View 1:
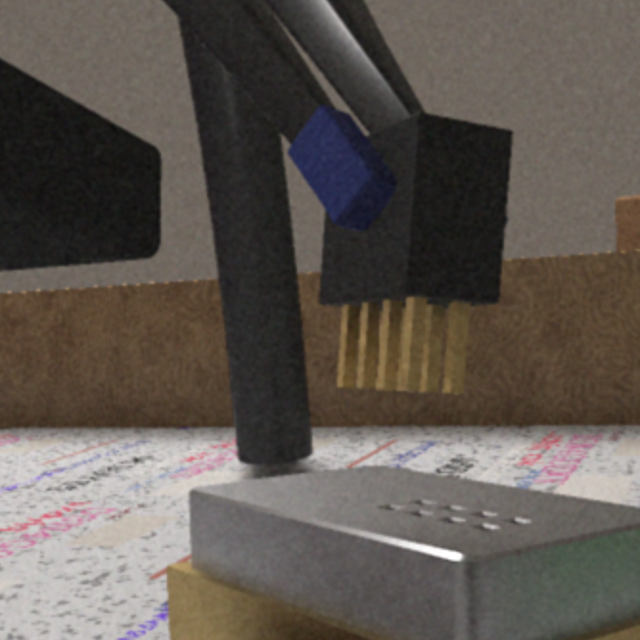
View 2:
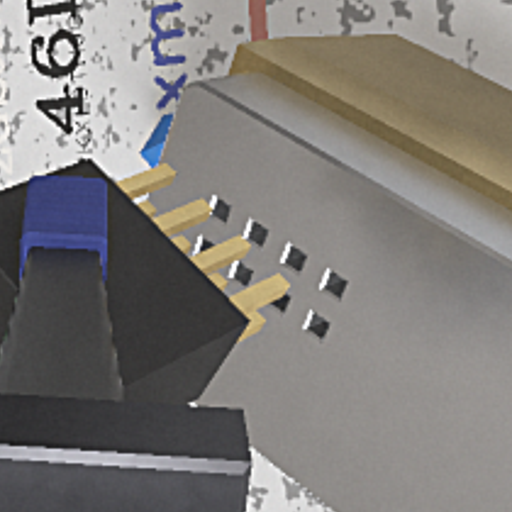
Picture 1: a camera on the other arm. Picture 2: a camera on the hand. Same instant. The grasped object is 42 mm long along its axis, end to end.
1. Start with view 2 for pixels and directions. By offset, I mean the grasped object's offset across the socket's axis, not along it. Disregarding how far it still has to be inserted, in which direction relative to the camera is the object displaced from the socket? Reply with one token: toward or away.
toward
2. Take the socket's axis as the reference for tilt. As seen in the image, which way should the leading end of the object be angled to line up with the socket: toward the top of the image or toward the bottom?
bottom
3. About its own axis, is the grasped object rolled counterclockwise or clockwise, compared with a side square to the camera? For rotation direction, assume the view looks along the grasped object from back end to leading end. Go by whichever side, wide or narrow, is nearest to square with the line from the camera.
counterclockwise
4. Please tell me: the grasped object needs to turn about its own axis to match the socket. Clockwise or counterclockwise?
counterclockwise
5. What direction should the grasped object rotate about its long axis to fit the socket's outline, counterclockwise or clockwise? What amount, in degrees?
counterclockwise, 14°
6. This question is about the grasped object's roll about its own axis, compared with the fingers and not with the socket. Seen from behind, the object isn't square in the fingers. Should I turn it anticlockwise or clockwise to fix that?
anticlockwise
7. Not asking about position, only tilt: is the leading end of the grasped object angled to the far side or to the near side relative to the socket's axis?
near side
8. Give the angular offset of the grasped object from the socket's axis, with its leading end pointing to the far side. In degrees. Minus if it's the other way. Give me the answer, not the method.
-4
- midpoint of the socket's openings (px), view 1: [451, 513]
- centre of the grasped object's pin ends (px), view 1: [396, 390]
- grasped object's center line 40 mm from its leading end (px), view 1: [414, 152]
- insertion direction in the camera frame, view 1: [0.01, 0.99, 0.17]
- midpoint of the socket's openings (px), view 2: [266, 267]
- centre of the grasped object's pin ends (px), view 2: [212, 245]
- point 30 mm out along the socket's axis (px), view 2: [146, 307]
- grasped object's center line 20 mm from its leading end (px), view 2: [119, 287]
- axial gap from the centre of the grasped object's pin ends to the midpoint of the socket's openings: 22.7 mm
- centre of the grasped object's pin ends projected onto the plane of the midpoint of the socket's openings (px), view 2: [300, 218]
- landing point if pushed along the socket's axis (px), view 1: [396, 519]
